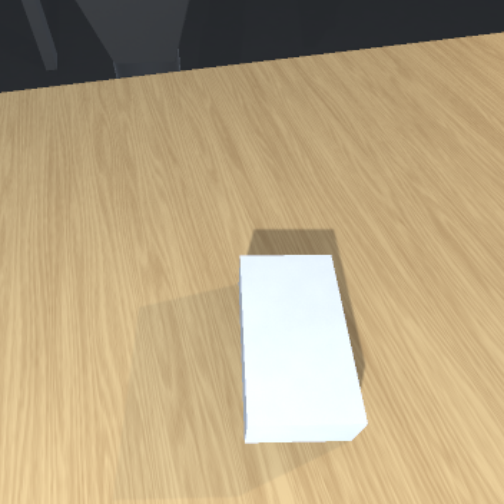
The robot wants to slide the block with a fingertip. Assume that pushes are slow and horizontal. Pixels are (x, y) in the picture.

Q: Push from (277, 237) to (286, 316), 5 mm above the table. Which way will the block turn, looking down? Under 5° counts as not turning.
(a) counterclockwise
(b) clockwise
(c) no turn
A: c
